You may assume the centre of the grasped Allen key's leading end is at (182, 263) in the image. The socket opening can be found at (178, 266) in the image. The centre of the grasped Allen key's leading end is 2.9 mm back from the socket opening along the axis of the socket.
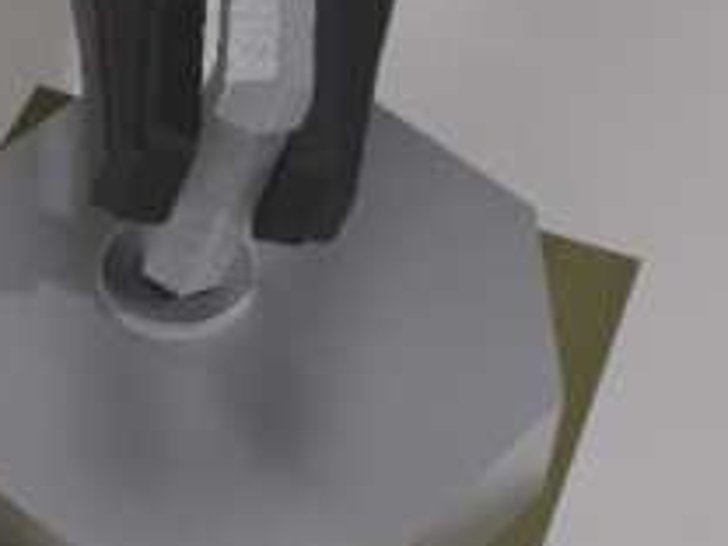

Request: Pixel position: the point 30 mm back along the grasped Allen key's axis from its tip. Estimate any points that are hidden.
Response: (261, 75)
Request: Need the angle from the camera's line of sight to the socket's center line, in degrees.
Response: 39 deg
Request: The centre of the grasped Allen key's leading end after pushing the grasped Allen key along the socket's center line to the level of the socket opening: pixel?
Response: (181, 282)
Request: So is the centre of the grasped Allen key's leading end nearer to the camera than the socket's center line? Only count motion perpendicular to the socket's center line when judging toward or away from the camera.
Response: yes
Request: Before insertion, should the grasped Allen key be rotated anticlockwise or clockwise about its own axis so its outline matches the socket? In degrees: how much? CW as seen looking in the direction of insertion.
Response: clockwise, 19 deg
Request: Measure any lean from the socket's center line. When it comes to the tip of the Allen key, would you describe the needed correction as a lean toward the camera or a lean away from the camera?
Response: Toward
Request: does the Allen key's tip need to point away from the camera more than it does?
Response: no
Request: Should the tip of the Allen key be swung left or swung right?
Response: It should be swung right.
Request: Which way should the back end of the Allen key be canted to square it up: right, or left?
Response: It should be canted left.
